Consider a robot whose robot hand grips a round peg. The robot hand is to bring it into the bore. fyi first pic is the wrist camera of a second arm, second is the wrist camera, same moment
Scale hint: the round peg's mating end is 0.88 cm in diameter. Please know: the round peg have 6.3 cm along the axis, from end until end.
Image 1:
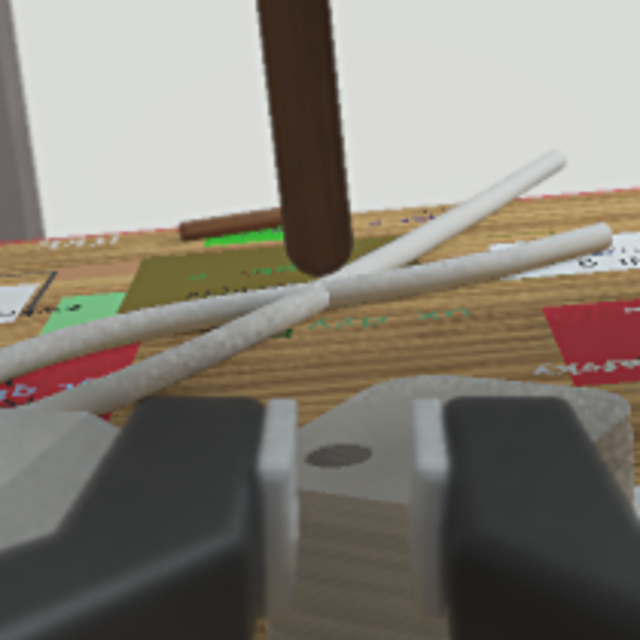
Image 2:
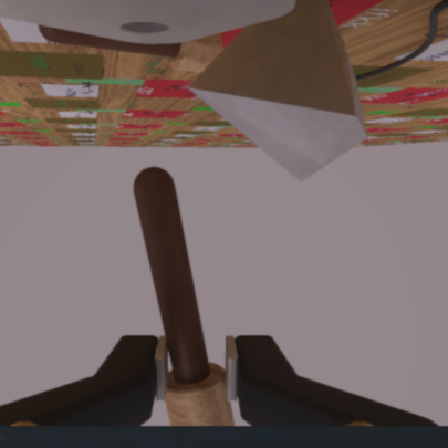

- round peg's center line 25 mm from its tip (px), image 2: (173, 283)
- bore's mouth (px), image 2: (145, 28)
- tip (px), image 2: (149, 167)
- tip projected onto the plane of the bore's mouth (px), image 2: (145, 28)
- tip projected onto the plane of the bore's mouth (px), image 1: (339, 454)
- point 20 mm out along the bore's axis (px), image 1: (324, 308)
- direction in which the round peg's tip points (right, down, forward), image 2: [-0.18, -0.92, -0.36]
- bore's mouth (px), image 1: (338, 454)
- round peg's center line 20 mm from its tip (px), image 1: (306, 124)
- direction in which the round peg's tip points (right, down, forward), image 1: [0.08, 0.87, 0.48]
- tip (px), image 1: (322, 273)
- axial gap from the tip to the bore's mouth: 25 mm
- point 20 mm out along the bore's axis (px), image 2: (149, 142)
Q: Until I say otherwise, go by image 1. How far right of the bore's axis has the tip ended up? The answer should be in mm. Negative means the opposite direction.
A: 0
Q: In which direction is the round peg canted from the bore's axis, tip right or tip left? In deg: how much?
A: right, 1°
